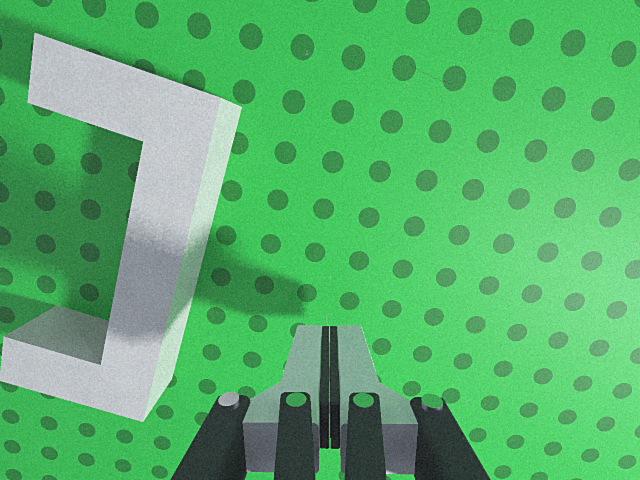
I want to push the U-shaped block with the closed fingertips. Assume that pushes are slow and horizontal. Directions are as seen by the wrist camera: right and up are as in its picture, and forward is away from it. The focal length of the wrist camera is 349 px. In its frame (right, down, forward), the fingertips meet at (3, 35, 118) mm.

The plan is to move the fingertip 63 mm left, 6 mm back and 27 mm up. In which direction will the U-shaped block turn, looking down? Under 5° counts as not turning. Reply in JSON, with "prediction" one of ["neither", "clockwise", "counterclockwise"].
{"prediction": "neither"}
